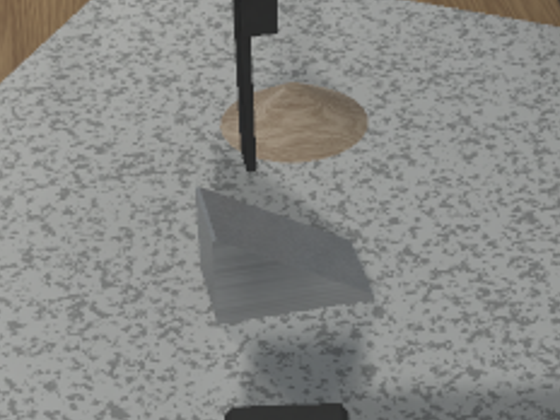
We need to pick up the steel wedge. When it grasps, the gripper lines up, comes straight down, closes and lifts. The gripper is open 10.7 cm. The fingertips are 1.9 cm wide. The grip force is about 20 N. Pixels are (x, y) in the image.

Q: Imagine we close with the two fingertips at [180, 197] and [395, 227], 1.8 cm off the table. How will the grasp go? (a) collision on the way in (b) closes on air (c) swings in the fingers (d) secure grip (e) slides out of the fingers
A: e
